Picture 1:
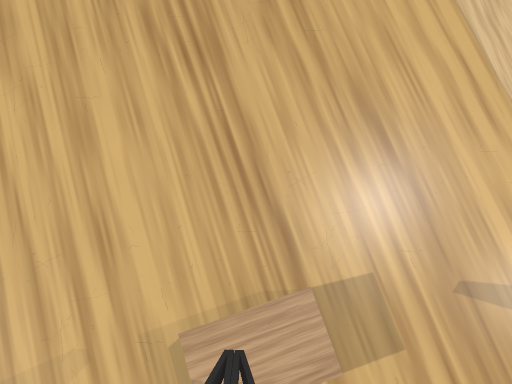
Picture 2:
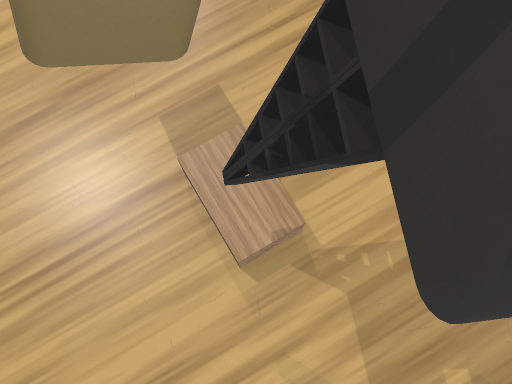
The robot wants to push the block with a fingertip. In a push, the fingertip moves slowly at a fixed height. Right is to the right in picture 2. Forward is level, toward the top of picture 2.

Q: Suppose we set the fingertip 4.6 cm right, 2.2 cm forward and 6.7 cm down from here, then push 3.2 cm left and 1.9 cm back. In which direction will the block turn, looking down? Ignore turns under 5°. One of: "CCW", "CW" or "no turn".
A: CW
